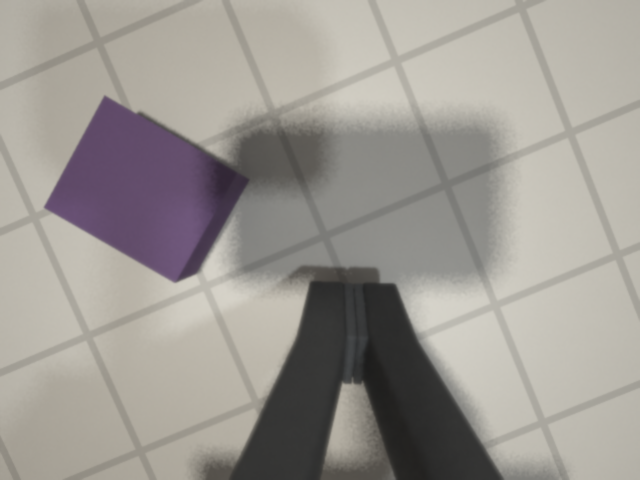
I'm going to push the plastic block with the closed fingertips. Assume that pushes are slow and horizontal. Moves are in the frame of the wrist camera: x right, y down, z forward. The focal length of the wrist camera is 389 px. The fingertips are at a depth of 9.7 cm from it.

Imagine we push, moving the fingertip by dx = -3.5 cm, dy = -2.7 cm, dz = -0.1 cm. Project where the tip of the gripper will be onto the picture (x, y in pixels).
[209, 195]

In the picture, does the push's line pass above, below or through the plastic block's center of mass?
Above it

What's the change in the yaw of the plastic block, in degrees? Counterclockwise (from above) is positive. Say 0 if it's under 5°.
19

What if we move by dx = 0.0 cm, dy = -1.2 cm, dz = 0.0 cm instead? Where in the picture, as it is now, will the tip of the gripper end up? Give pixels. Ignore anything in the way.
[351, 257]

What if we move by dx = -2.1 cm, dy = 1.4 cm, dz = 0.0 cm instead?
[267, 363]

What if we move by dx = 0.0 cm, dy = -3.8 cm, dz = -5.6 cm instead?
[392, 40]

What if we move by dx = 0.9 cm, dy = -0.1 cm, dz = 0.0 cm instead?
[388, 300]
